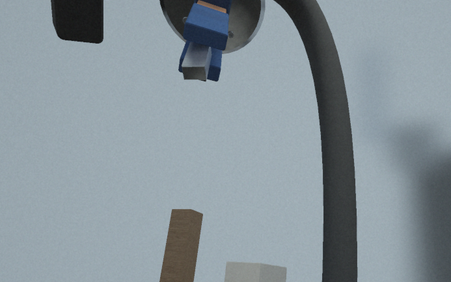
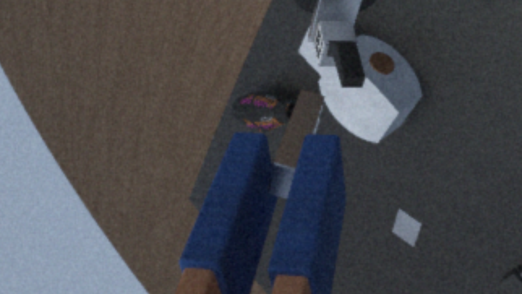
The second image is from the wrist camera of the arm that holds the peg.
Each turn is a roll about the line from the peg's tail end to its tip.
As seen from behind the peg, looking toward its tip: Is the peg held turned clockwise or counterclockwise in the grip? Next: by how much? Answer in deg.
Clockwise, 17.2 degrees
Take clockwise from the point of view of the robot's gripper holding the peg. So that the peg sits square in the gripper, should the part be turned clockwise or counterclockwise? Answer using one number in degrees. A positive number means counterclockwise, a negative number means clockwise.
17.2
